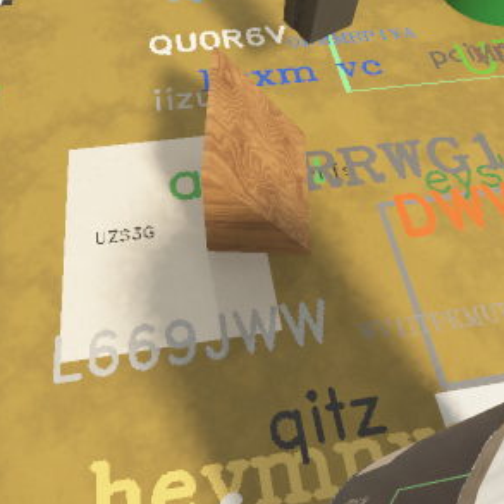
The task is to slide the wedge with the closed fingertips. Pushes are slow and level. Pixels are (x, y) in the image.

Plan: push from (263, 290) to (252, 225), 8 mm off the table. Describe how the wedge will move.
It slides along with almost no turn.
